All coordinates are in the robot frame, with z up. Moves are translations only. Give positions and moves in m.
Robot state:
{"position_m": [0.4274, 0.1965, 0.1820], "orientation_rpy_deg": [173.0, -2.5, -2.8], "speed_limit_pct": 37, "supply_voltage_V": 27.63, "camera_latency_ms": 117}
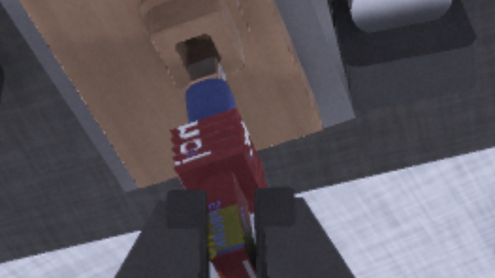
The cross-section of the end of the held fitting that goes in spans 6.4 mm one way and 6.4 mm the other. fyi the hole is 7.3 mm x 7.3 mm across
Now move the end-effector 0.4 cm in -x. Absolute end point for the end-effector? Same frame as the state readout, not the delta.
[0.4234, 0.1965, 0.1820]
